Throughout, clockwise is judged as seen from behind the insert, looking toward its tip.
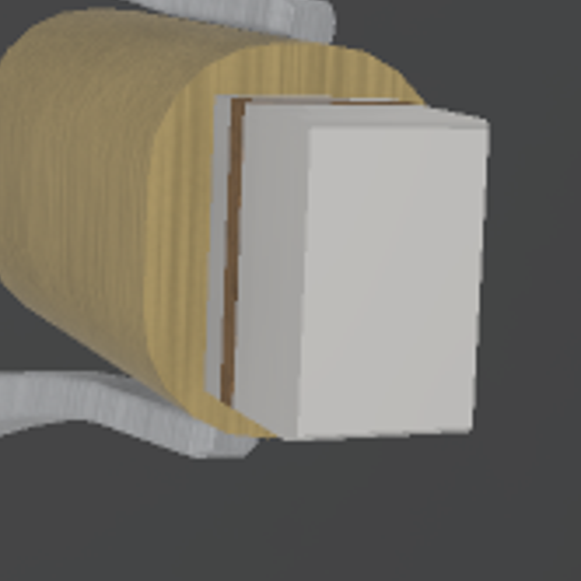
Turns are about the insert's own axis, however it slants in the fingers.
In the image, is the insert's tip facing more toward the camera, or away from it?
Toward
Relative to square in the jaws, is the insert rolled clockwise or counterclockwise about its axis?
Clockwise
